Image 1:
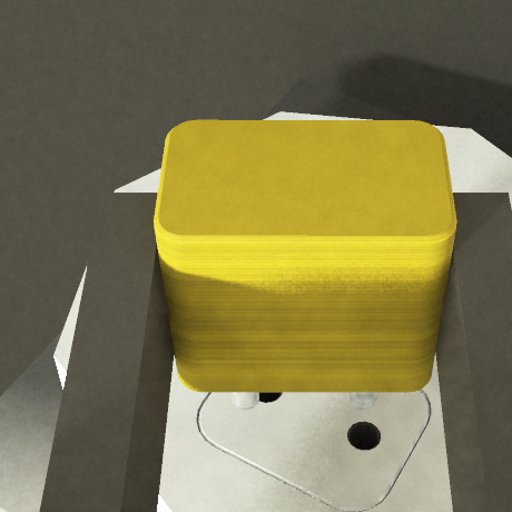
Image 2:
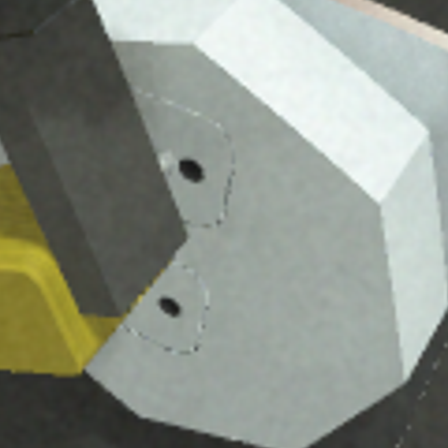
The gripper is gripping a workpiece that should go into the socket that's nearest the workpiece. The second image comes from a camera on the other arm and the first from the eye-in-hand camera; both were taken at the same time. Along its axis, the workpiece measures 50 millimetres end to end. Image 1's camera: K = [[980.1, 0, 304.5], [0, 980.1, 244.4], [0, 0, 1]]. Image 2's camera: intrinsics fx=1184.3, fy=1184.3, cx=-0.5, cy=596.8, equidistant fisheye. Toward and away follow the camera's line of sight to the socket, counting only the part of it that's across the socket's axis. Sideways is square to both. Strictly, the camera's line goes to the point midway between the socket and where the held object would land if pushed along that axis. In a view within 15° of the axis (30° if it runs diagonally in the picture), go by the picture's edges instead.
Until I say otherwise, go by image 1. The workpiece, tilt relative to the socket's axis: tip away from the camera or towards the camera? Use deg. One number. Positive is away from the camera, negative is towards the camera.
1
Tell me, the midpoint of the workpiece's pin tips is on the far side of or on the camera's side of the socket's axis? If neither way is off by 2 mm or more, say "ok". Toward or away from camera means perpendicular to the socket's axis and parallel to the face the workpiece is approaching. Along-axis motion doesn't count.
camera's side
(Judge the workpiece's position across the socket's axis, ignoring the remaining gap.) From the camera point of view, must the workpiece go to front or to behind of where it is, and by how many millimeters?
To behind, 4 mm
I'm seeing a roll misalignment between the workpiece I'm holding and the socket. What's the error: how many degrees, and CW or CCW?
29° CCW
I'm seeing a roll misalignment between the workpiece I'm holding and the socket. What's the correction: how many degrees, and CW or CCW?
29° CW
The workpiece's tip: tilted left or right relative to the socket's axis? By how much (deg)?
1° right
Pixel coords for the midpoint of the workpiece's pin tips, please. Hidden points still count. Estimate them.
(304, 400)
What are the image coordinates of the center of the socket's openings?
(314, 412)
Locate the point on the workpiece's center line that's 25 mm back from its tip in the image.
(304, 302)
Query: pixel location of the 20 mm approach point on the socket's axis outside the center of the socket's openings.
(317, 339)
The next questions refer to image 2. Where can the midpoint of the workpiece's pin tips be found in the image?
(127, 159)
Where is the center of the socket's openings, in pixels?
(148, 151)
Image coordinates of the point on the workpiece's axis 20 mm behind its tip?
(72, 217)
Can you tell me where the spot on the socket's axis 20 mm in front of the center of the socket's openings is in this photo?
(95, 208)
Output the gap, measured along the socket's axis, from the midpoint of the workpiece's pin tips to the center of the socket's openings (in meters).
0.009
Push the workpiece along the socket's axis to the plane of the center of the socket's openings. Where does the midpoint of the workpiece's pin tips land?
(149, 135)
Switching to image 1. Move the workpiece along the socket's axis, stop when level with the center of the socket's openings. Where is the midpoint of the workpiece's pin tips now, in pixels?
(303, 430)
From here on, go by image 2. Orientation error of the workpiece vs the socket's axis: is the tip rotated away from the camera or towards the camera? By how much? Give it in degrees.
1° away
